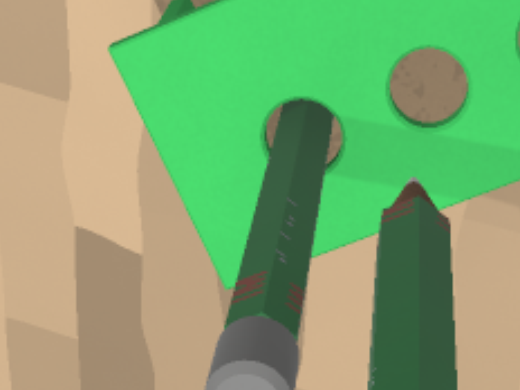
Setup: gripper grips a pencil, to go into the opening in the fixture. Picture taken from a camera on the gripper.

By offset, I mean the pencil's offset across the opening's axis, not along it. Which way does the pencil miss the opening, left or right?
left
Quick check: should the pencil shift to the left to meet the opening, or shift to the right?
It should shift to the right.
